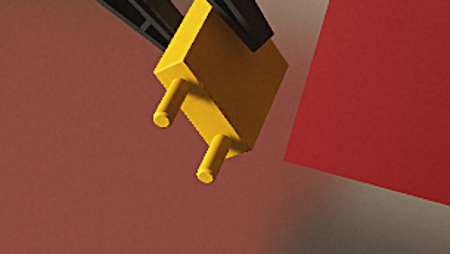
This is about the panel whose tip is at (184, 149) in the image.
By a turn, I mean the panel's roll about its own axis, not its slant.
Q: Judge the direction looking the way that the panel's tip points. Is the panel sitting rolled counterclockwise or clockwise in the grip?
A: Counterclockwise
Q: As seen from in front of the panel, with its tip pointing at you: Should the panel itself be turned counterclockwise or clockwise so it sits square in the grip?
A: Counterclockwise
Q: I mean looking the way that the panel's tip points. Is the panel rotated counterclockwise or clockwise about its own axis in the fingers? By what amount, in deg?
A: Counterclockwise, 18°
